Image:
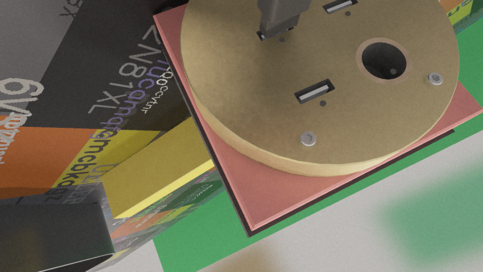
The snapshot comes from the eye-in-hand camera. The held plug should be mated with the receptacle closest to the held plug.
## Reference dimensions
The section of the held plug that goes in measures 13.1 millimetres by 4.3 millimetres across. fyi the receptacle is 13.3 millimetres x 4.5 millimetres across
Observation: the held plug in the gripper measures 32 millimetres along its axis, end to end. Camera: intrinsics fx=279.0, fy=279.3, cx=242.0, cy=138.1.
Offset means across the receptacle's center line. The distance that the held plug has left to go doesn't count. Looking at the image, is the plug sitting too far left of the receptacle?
No
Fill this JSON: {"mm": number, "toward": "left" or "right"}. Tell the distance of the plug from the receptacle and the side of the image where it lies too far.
{"mm": 1, "toward": "right"}
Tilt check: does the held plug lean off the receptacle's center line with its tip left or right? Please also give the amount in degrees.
left, 3°
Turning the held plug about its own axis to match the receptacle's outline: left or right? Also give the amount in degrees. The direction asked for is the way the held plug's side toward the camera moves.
left, 2°
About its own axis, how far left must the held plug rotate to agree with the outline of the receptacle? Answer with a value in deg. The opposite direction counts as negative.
2
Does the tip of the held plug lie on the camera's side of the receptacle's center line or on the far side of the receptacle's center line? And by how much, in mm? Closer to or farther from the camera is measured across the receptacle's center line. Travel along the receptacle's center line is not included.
camera's side, 1 mm
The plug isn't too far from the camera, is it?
No, it isn't.
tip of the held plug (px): [278, 27]
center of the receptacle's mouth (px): [275, 30]
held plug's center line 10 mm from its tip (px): [283, 3]
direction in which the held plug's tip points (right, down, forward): [-0.06, 0.37, 0.93]
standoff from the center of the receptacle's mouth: 3 mm
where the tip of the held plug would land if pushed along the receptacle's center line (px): [277, 33]
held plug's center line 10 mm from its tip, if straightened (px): [282, 4]
